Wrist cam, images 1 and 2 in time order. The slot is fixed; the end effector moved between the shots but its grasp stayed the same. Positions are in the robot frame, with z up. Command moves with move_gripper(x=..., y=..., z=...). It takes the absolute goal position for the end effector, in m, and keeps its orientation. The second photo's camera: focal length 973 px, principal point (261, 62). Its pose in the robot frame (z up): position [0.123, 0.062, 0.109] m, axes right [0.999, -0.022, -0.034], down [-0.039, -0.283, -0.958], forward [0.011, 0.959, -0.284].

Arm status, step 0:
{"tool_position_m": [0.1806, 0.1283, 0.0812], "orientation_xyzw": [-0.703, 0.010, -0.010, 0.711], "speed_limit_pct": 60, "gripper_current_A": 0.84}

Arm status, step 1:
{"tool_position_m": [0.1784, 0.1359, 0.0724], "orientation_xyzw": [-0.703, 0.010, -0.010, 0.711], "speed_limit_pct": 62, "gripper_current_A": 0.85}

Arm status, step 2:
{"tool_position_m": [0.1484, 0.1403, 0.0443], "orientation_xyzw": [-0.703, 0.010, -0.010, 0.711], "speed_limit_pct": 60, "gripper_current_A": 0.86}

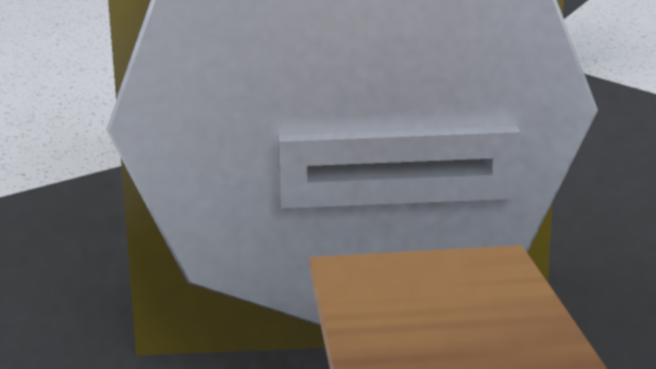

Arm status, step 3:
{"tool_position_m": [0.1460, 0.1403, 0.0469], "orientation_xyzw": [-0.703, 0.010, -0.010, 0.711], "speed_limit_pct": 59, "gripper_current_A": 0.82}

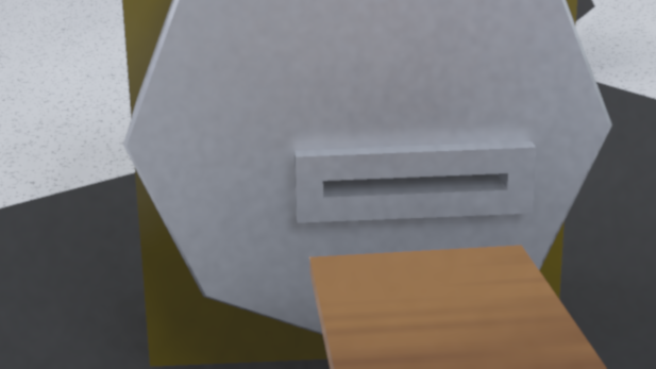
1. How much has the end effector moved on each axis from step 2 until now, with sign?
[-0.0024, 0.0000, 0.0026]
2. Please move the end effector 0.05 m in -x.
move_gripper(x=0.0960, y=0.1403, z=0.0469)
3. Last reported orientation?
[-0.703, 0.010, -0.010, 0.711]
